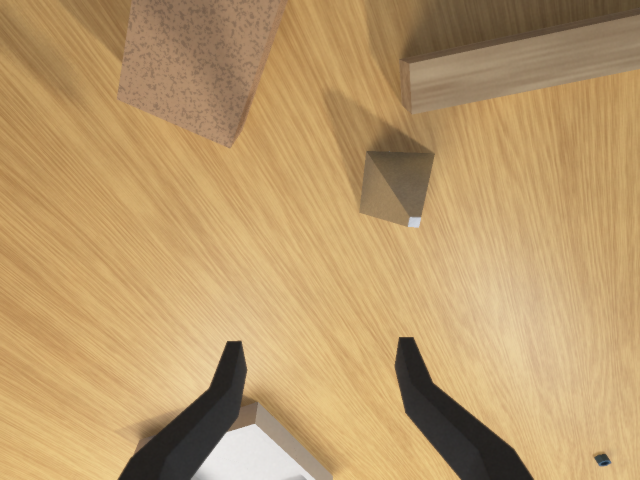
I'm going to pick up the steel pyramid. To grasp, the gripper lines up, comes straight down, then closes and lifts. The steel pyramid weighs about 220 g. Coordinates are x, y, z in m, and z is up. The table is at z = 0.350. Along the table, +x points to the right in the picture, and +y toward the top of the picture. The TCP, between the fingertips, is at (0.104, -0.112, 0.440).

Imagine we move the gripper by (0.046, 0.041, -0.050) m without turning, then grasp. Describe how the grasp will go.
It's held firmly, and lifts cleanly.

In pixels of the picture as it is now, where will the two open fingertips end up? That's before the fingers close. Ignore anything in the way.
(344, 218) and (477, 216)

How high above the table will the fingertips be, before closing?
0.040 m

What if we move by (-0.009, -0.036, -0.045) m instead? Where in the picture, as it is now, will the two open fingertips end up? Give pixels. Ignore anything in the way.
(250, 335) and (360, 332)

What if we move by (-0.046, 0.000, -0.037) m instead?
(169, 300) and (295, 297)

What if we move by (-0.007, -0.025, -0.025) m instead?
(244, 348) and (367, 345)

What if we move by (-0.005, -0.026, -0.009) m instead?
(243, 374) and (376, 371)

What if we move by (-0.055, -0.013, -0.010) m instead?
(138, 357) and (276, 354)

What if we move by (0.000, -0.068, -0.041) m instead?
(267, 373) and (371, 370)

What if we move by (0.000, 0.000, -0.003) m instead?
(245, 351) and (395, 347)

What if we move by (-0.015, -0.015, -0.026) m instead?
(228, 334) and (355, 331)
